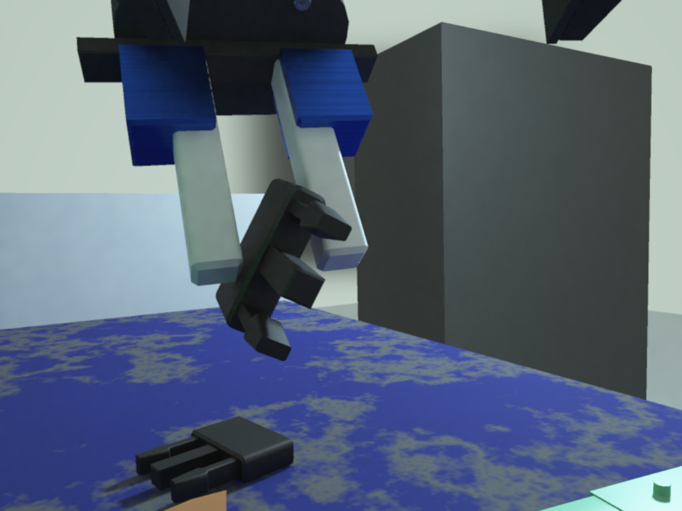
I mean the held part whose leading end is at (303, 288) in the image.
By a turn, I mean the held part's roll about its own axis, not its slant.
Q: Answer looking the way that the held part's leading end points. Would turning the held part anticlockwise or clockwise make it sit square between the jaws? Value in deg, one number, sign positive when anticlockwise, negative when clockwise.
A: -30

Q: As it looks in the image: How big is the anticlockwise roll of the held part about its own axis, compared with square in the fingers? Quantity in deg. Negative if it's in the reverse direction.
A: -30

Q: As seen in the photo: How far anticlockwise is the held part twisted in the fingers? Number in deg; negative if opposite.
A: -30
